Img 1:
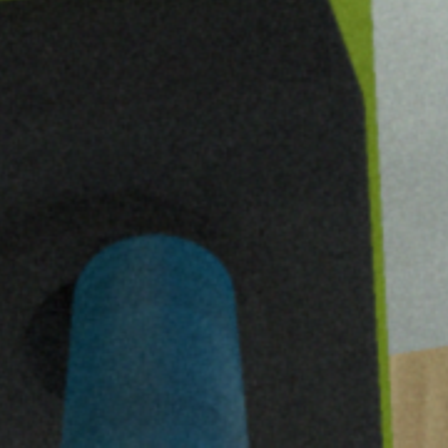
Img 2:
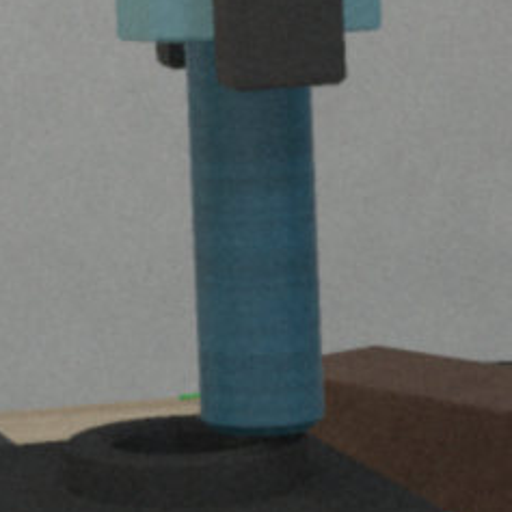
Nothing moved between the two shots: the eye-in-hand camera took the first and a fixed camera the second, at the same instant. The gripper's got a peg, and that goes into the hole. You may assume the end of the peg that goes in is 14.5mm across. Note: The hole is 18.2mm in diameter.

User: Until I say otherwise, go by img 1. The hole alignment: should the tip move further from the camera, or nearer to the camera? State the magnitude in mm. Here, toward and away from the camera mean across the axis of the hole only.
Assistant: Further, 9 mm
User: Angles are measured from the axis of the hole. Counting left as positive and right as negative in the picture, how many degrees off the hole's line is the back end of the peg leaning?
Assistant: 1.7°
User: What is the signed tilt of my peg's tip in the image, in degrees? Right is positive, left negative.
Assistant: 1.7°
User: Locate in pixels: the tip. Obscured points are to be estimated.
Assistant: (154, 289)
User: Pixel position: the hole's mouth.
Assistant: (117, 351)
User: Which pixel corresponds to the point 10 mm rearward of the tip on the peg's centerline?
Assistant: (154, 375)
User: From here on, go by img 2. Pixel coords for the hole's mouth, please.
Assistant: (184, 437)
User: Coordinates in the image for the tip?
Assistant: (262, 427)
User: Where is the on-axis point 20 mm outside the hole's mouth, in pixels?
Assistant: (175, 272)
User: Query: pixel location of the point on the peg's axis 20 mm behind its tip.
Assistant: (255, 259)
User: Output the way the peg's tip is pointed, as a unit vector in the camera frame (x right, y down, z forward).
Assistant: [0.05, 1.00, 0.07]
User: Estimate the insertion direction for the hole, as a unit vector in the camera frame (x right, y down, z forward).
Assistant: [0.07, 0.99, 0.10]
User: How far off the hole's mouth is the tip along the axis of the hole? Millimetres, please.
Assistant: 1 mm
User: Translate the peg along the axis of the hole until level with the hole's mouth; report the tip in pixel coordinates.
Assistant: (262, 437)
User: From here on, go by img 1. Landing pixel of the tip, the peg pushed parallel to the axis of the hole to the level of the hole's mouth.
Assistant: (153, 279)
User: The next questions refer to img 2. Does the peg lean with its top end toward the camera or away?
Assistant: away
